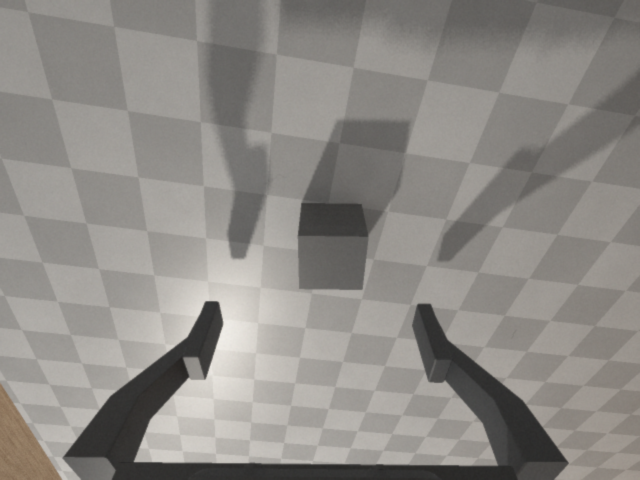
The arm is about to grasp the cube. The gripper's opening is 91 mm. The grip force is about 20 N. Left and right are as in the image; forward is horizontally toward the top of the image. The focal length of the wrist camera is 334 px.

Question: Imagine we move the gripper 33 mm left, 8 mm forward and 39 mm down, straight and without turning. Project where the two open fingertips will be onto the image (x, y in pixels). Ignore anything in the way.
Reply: (177, 250) and (340, 252)

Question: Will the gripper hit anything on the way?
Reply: Yes
